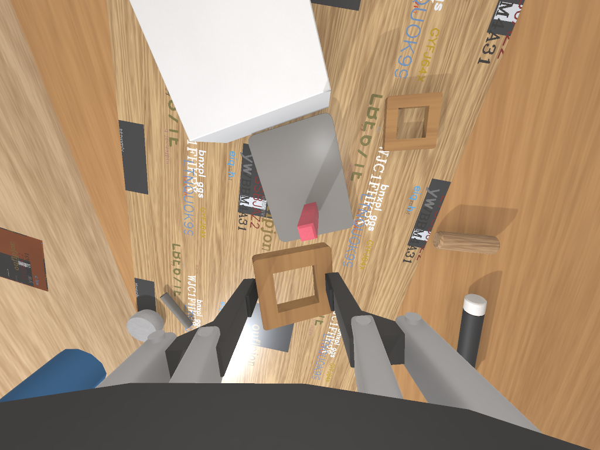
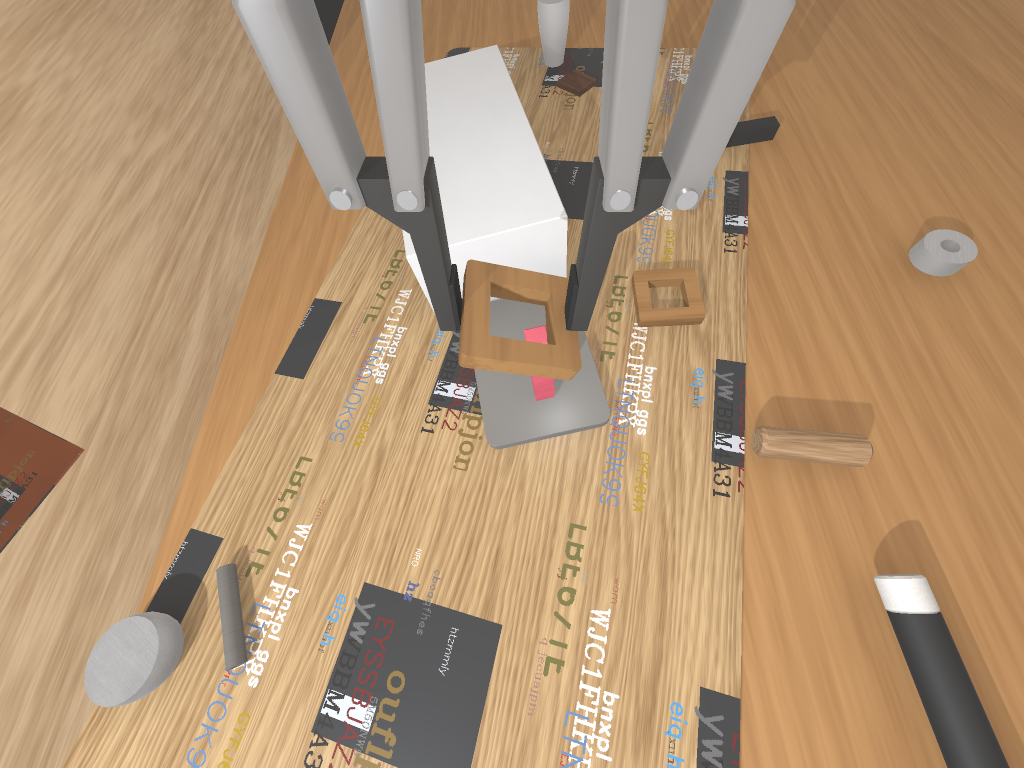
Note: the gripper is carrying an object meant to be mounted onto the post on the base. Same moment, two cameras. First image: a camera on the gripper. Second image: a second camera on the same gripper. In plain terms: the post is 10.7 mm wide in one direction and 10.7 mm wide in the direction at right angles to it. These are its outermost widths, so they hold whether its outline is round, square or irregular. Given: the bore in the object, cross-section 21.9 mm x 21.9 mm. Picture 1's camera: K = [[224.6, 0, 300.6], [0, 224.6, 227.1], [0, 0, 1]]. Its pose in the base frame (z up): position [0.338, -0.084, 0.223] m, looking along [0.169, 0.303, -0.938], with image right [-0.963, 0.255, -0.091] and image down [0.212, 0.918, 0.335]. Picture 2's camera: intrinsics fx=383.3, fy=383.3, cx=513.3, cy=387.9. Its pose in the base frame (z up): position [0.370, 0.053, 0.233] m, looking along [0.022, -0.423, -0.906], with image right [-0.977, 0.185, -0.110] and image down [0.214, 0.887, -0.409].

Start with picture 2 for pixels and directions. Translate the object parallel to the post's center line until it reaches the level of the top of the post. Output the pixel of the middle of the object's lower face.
(524, 367)
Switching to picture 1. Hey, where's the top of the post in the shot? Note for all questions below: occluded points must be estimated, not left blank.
(307, 233)
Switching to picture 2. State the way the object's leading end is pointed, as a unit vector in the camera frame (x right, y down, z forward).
[-0.26, 0.44, 0.86]
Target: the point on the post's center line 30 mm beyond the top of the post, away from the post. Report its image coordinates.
(533, 291)
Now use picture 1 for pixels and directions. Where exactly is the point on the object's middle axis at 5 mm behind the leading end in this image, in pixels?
(296, 286)
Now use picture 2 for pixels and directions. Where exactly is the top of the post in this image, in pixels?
(537, 335)
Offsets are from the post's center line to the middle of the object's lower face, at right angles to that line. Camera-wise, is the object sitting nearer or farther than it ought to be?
nearer
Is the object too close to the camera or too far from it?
Too close
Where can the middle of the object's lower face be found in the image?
(516, 325)
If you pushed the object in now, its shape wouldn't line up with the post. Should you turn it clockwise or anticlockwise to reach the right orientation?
Turn it anticlockwise.
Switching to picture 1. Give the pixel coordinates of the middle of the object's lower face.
(293, 281)
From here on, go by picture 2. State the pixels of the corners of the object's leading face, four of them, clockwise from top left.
(463, 273), (564, 292), (573, 381), (457, 367)
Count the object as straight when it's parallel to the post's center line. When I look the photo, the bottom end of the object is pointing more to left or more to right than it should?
left
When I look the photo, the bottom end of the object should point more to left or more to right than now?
right
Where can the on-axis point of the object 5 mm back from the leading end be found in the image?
(520, 317)
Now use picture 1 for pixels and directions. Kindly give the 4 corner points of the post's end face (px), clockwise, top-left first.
(299, 228), (311, 226), (314, 237), (302, 240)
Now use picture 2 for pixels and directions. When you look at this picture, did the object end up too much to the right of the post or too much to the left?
left
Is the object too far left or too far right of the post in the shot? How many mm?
Left, 7.6 mm
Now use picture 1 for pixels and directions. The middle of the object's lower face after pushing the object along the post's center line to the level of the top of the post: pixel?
(299, 255)
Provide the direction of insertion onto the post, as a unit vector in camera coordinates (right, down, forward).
[0.09, -0.34, 0.94]
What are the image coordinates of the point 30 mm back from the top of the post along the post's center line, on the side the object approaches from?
(303, 254)
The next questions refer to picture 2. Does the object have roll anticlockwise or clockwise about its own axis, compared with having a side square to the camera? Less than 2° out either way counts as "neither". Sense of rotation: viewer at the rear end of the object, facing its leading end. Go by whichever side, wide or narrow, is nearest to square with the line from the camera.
anticlockwise
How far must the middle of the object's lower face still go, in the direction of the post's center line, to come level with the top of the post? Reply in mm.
31.4 mm
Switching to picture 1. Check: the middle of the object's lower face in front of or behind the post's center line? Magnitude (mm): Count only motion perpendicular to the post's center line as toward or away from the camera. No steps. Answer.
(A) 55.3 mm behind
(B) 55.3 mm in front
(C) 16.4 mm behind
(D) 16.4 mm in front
C
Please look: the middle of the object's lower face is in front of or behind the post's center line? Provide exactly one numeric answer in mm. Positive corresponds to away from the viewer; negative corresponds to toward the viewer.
+16.4
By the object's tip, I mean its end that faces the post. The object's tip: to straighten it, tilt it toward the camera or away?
Toward, by 9°.
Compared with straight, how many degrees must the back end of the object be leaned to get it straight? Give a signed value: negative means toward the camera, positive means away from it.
+9°
